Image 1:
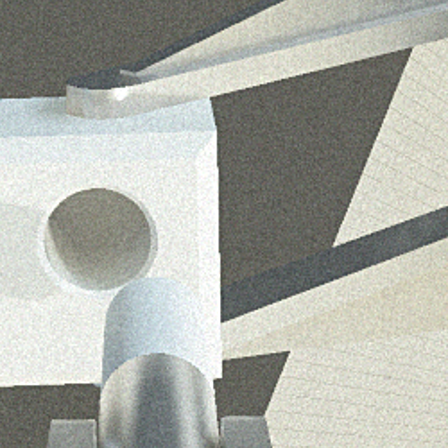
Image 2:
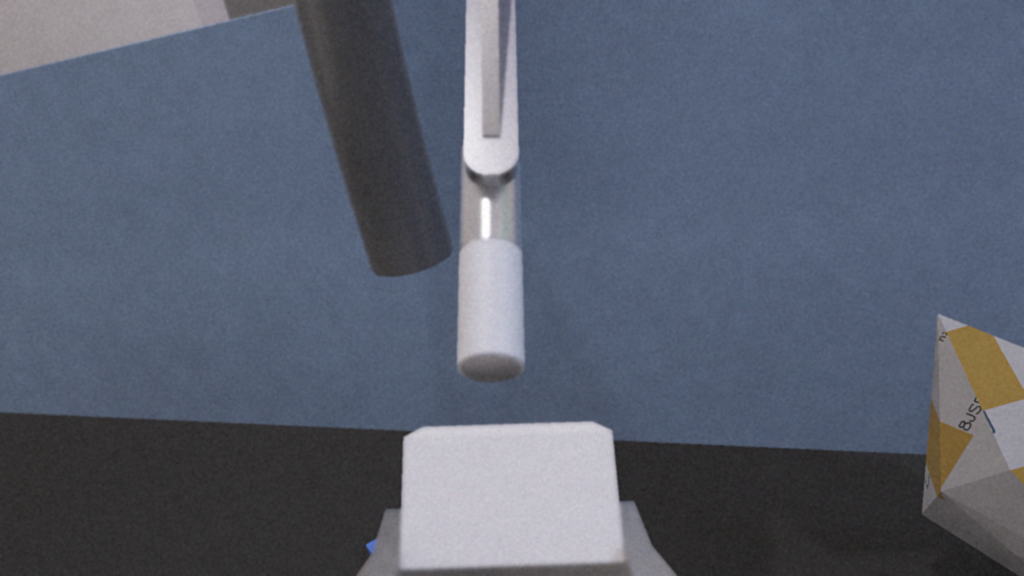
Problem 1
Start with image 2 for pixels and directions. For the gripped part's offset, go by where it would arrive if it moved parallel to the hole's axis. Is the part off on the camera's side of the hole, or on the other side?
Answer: the camera's side
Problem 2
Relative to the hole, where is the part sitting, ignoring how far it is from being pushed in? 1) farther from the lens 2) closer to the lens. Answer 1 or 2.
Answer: 2
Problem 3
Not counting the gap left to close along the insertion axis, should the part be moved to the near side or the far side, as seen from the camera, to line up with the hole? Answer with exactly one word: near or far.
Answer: far
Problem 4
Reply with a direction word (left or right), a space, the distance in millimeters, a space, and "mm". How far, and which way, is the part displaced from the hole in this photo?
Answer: left 5.2 mm
